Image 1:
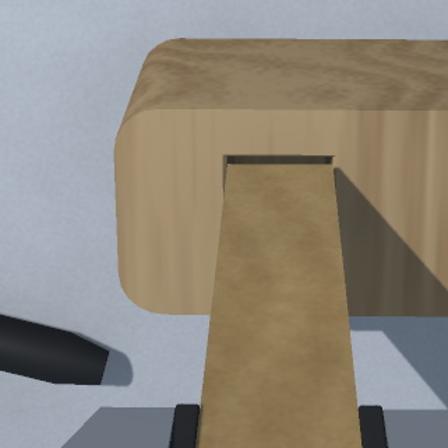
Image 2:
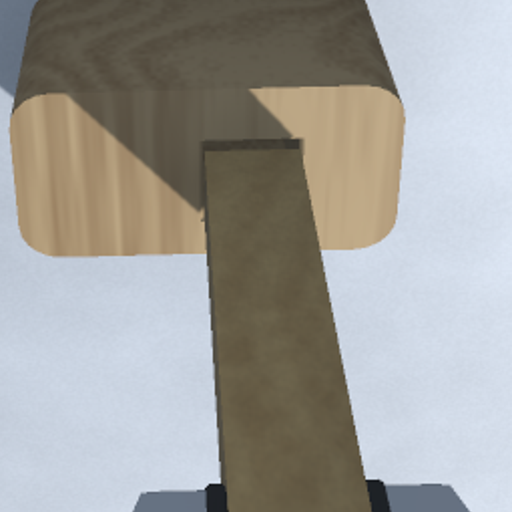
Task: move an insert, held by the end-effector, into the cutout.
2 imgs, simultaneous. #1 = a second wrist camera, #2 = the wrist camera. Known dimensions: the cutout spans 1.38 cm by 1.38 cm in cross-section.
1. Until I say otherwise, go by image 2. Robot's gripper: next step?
It's lined up and straight, so guide it straight in.

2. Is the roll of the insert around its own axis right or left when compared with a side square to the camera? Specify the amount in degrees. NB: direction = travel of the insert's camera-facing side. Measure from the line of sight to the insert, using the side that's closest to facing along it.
6° right
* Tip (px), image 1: [279, 212]
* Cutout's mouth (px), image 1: [279, 206]
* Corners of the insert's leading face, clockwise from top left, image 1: [227, 164], [332, 164], [331, 259], [228, 258]
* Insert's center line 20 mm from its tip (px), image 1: [279, 306]
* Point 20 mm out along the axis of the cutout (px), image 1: [278, 298]
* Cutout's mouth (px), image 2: [251, 180]
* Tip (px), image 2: [251, 187]
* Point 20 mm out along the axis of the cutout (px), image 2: [266, 299]
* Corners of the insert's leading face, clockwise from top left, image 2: [204, 151], [300, 148], [297, 222], [204, 225]
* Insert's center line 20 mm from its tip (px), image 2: [267, 309]
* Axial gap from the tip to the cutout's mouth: 1.4 mm
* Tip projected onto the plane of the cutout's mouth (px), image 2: [250, 180]
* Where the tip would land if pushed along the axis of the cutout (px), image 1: [279, 206]
